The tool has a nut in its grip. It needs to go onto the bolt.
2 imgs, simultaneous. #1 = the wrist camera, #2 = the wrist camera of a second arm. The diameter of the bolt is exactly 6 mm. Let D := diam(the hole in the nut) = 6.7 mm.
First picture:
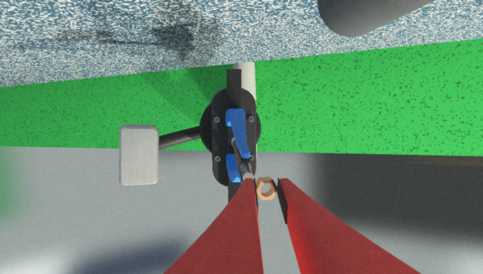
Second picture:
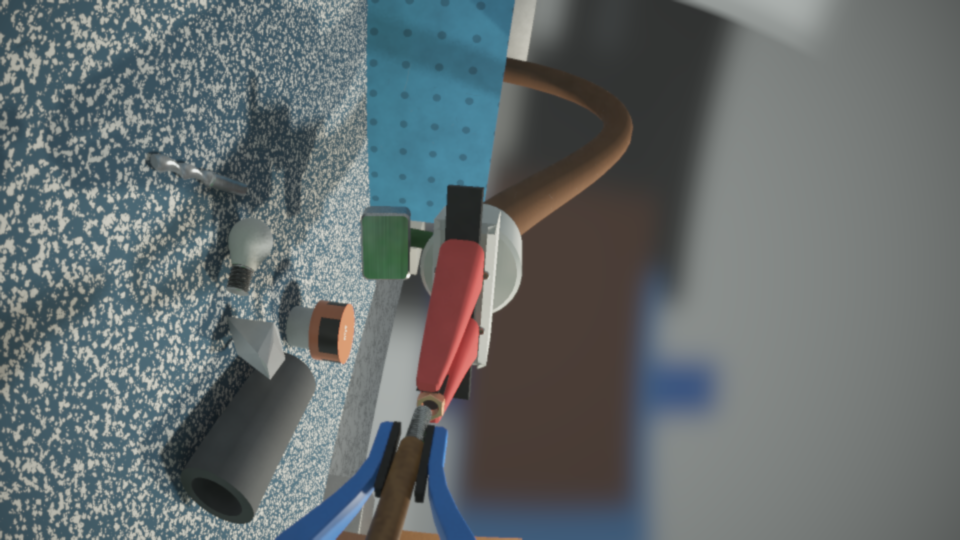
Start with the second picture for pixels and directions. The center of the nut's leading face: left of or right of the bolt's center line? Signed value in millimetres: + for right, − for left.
1.7
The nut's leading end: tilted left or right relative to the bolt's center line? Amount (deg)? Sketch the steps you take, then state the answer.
Leading end at (429,408)
10 mm back along its center line: (433,396)
If it were straight, that would be at (434,393)
The difference has a component of 0.1 px left
At about 2.63 px/mm, that's 0.1 / 2.63 = 0.0 mm
Its back end leans asin(0.0 / 10) = 0° that way
So: 0 deg
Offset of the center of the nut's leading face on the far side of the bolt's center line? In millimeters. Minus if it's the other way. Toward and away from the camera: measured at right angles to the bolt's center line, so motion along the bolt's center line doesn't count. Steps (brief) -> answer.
The second picture: leading end at (429,408), bolt at (423,412)
The first picture: leading end at (263,186), bolt at (248,177)
Let g be the gap along the axis, d the offset away from the second picture's camera, and s the offset to the right in the second picture
s ≈ 1.7 mm
In the second picture it looks 2.2 mm out along the axis: 0.61 g - 0.8 d + 0.01 s = 2.2
In the first picture it looks 5.9 mm across the axis (right is positive): 1.0 d - 0.06 s = 5.9
Solving: g = 11.5 mm, d = 6.0 mm
So: 6.0
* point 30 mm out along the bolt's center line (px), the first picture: (256,203)
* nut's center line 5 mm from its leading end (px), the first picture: (267,189)
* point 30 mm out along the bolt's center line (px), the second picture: (437,368)
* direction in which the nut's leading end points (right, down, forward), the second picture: [-0.02, 0.13, -0.99]
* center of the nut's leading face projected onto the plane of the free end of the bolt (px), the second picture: (423,427)
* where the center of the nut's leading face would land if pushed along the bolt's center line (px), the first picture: (260,177)
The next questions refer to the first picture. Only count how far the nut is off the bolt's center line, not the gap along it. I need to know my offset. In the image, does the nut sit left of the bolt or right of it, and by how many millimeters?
Right of it, 5.8 mm
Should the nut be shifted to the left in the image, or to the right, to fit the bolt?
It should be shifted to the left.
